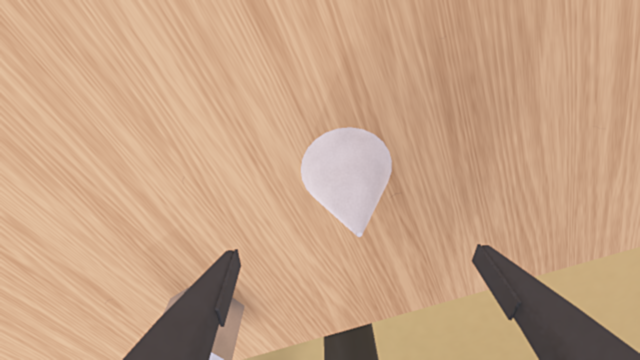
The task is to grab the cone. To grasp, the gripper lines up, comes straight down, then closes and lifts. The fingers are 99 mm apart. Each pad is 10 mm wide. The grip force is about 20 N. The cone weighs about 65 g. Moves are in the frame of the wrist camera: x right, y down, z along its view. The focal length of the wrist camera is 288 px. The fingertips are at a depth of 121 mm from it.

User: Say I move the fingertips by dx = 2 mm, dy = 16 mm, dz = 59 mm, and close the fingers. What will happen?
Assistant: The fingers miss it, and close on air.

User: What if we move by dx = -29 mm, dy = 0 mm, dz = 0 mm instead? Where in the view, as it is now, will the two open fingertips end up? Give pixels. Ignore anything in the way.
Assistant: [171, 257] and [406, 252]

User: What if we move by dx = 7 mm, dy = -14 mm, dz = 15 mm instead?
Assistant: [263, 218] and [472, 214]

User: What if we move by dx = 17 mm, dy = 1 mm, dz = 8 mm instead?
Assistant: [283, 255] and [503, 250]

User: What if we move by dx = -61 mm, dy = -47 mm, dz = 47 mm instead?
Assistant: [156, 155] and [326, 152]
